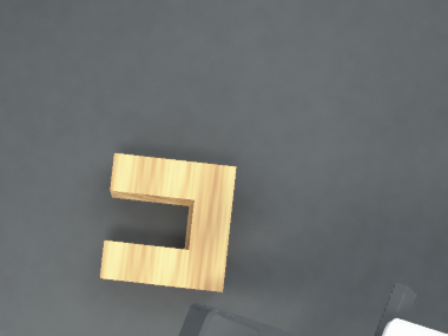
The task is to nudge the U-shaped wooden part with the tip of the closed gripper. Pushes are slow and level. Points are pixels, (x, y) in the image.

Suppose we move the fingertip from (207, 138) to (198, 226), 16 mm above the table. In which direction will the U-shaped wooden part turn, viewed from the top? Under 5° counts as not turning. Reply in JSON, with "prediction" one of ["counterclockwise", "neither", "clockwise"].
{"prediction": "clockwise"}
